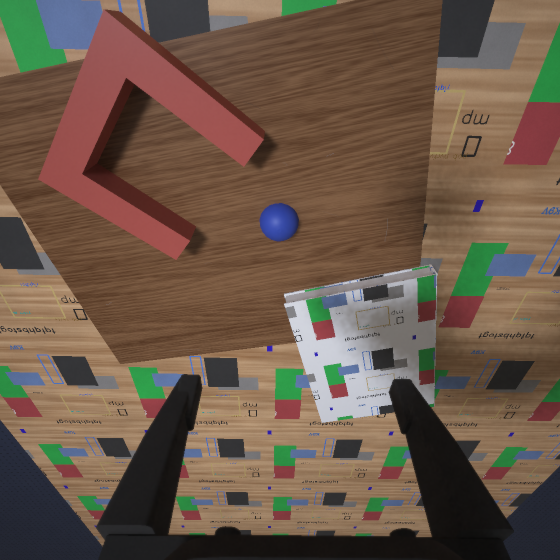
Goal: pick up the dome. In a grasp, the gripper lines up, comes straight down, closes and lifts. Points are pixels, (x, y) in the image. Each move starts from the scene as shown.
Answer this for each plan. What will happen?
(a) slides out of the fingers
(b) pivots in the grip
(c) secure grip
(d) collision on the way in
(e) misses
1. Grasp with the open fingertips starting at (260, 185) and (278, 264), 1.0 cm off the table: a
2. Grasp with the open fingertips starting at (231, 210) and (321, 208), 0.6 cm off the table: a
